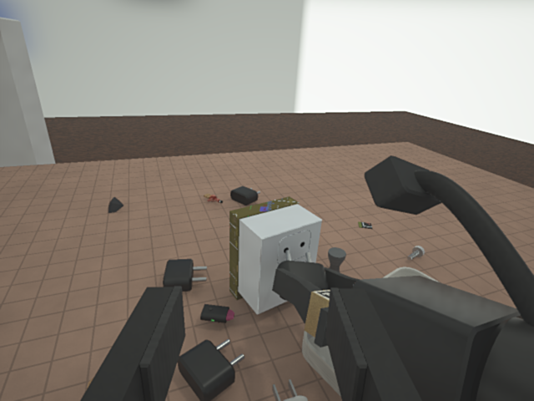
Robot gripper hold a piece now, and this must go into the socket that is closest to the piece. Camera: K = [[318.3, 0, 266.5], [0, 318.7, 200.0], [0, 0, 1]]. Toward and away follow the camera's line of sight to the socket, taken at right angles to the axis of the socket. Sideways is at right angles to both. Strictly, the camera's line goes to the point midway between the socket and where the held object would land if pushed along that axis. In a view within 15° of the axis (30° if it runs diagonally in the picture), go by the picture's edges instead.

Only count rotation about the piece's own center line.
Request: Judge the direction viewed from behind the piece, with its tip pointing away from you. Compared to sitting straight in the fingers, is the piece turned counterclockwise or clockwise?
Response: counterclockwise

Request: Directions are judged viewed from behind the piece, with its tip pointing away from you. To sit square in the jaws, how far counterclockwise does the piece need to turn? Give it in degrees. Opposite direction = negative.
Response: -18.9

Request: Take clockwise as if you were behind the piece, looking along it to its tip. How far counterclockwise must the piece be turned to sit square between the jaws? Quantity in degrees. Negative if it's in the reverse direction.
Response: -18.9

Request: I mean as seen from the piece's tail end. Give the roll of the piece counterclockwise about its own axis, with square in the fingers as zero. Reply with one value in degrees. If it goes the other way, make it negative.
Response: 18.9
